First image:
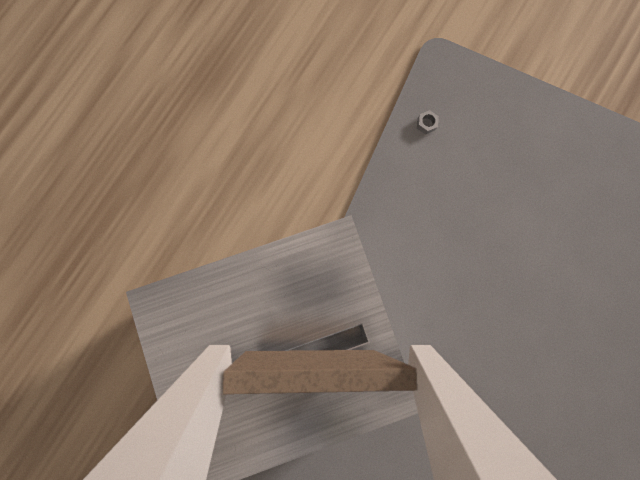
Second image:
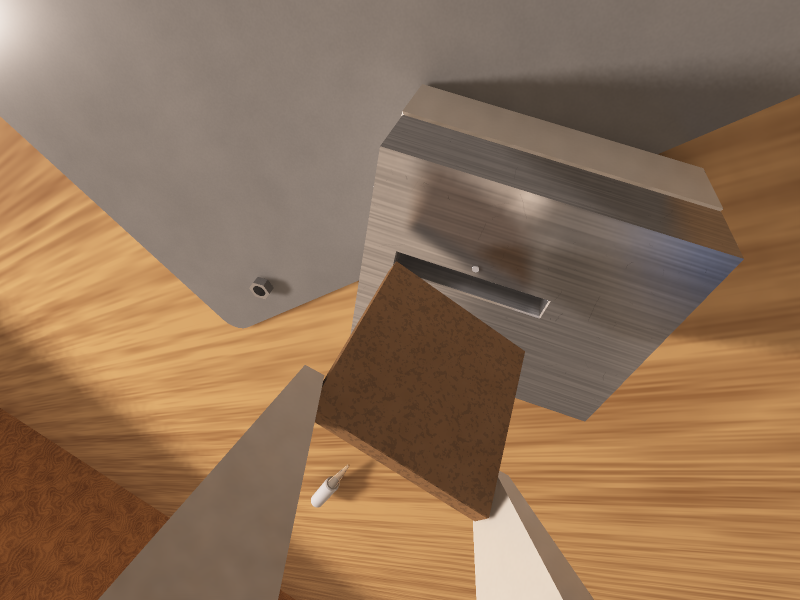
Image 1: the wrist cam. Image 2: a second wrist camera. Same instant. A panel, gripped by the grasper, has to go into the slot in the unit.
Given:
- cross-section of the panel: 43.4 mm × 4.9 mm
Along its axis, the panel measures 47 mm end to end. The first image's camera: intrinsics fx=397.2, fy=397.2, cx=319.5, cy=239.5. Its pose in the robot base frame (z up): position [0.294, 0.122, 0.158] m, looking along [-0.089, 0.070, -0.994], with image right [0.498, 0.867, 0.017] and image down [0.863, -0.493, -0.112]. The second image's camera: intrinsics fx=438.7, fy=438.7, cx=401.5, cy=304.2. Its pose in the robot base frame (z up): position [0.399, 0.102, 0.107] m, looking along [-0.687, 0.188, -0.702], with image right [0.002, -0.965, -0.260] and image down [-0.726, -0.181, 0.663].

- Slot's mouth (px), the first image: [307, 353]
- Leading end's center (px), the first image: [310, 357]
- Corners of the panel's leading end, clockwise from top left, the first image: [245, 351], [373, 349], [373, 364], [245, 366]
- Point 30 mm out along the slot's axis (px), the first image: [306, 371]
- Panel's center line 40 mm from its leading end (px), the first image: [319, 376]
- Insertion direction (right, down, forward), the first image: [-0.02, 0.11, 0.99]
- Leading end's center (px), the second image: [457, 311]
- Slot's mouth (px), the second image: [468, 285]
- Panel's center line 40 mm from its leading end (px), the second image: [408, 437]
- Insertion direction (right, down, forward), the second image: [0.26, -0.66, 0.70]
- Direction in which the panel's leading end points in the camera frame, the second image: [0.35, -0.67, 0.66]
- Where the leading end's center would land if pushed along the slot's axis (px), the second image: [464, 284]
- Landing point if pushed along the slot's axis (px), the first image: [310, 352]

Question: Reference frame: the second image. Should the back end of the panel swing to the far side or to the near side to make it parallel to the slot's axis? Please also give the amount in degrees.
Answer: Near side, 2.1°

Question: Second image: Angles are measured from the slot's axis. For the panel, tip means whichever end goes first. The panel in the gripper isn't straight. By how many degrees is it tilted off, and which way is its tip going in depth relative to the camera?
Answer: 2.1°, tip toward the camera

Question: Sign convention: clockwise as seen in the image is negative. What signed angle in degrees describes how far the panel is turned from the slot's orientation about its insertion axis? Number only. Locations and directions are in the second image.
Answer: -19.1

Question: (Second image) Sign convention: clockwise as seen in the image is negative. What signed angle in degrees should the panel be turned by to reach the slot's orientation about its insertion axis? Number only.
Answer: 19.1

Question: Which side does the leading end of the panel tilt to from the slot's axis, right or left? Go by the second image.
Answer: Right

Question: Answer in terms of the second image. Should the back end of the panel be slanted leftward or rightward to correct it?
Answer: It should be slanted rightward.

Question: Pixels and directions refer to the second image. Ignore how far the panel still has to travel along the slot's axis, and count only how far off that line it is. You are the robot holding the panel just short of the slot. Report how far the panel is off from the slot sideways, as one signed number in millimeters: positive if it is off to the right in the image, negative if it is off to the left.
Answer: -1 mm

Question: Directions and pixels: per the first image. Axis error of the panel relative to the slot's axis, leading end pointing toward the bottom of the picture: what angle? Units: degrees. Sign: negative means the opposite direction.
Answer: 4.0

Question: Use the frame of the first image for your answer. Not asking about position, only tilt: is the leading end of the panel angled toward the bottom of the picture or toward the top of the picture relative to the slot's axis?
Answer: Down

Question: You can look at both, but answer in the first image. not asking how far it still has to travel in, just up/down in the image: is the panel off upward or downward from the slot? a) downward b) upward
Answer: b

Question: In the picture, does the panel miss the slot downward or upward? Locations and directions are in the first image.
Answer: It misses upward in the picture.
